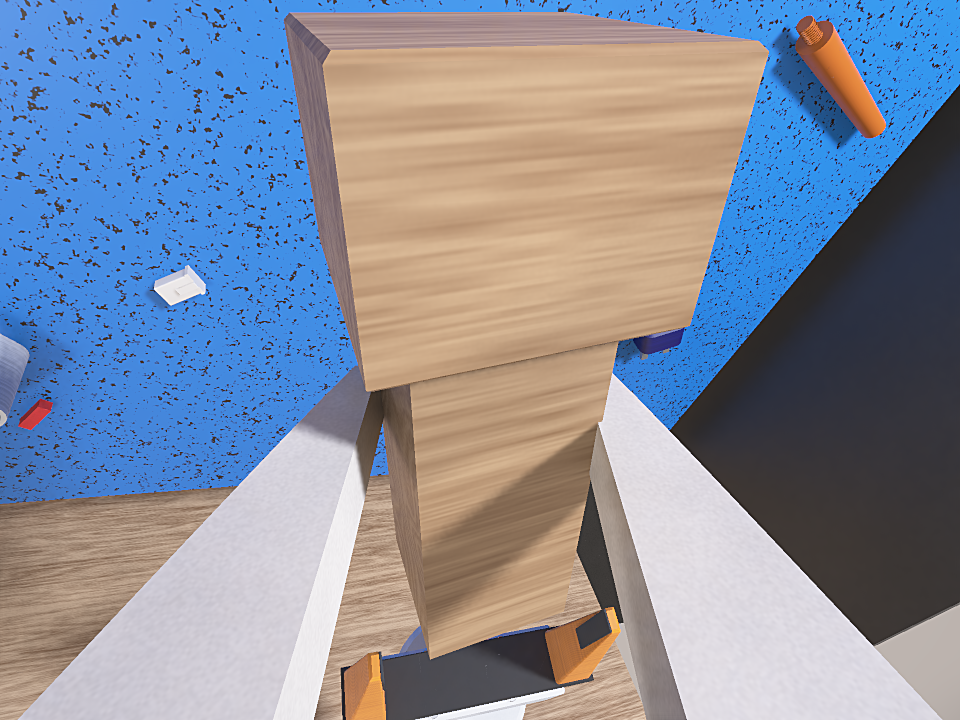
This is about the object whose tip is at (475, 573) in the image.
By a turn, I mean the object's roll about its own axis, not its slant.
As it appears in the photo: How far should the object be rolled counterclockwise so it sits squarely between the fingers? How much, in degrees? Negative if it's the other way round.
-20.1

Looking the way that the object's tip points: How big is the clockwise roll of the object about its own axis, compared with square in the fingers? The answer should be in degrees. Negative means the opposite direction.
-20.1

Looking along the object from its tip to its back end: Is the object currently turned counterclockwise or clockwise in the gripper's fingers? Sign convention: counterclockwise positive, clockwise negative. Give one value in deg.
-20.1

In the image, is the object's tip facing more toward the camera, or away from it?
Away

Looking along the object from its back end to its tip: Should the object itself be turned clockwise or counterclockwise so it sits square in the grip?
Clockwise
